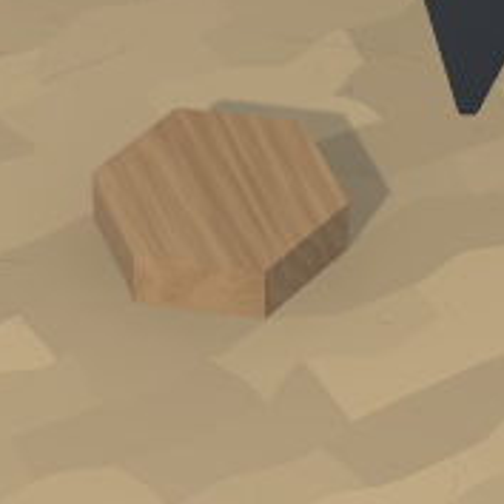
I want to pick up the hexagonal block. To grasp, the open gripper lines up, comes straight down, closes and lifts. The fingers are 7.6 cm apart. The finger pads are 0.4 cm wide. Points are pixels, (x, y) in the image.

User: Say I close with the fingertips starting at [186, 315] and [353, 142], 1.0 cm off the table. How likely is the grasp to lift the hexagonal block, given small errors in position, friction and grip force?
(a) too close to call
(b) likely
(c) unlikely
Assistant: a
